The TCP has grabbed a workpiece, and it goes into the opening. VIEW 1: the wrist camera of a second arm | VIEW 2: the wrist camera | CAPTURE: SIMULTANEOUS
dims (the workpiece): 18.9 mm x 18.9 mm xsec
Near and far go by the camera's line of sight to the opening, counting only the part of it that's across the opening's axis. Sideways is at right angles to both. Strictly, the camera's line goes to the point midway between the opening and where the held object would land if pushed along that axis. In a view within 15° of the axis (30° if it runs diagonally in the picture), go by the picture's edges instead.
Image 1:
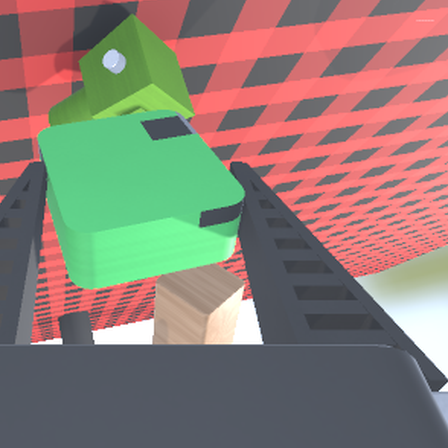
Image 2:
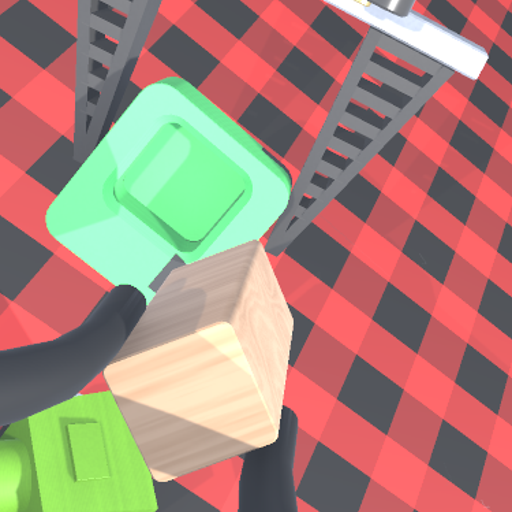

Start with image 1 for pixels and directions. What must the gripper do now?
Swing the workpiece's back end 3.1° farther from the camera, pivoting on its tip. Turn it 28.0° counterclockwise, as seen from its back end. Move the workpiece 18 mm left and 11 mm closer to the camera. Then push it straight in.
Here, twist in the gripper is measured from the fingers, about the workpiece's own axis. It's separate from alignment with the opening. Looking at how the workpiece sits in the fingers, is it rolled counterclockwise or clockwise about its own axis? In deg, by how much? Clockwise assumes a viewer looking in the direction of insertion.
clockwise, 28.0°
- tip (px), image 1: [200, 281]
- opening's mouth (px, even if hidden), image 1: [134, 227]
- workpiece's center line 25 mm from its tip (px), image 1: [192, 338]
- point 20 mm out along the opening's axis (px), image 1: [133, 283]
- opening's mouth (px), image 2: [177, 190]
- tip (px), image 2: [232, 299]
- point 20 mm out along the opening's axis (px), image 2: [159, 211]
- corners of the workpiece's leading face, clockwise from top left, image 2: [167, 271], [259, 236], [296, 325], [206, 359]
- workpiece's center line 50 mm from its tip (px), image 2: [195, 392]
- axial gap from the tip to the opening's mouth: 28 mm
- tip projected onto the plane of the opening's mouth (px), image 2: [247, 260]
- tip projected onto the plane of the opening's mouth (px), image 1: [211, 206]
